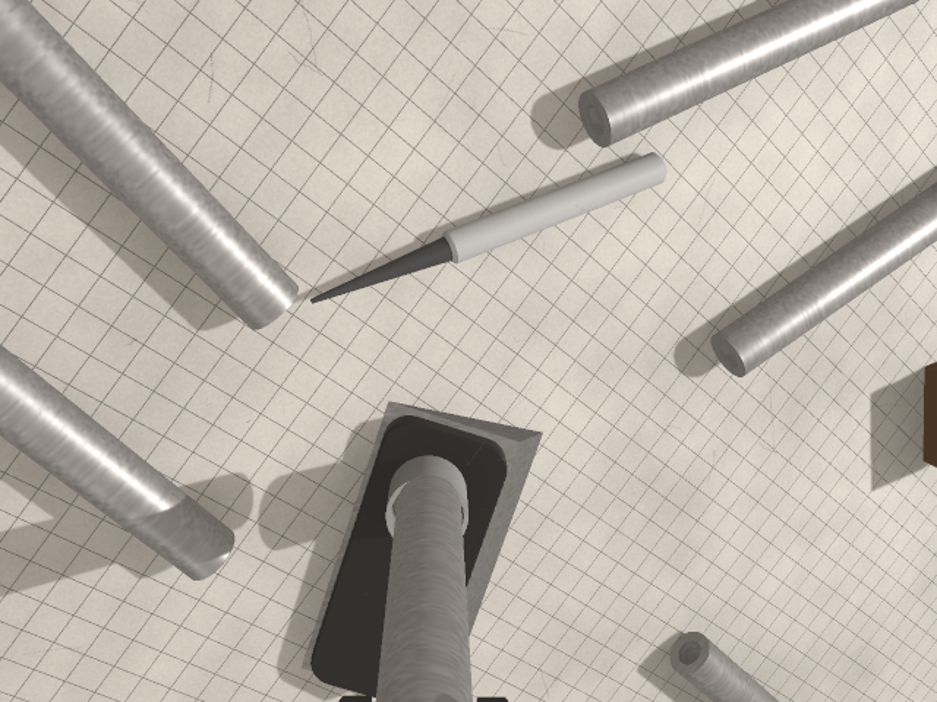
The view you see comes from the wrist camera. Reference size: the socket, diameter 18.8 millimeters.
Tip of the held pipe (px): (428,505)
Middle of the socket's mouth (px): (427,516)
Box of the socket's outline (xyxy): [390, 481, 463, 550]
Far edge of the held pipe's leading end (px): (428,534)
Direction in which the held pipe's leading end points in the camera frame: [-0.04, -0.24, 0.97]
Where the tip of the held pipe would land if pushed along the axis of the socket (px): (429,491)
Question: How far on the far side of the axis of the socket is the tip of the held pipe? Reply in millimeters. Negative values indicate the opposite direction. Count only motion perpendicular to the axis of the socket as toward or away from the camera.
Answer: -6.7
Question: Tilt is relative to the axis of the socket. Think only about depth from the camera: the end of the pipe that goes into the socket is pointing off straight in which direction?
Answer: Toward the camera
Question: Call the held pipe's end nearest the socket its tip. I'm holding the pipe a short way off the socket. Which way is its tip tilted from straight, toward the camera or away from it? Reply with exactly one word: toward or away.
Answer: toward
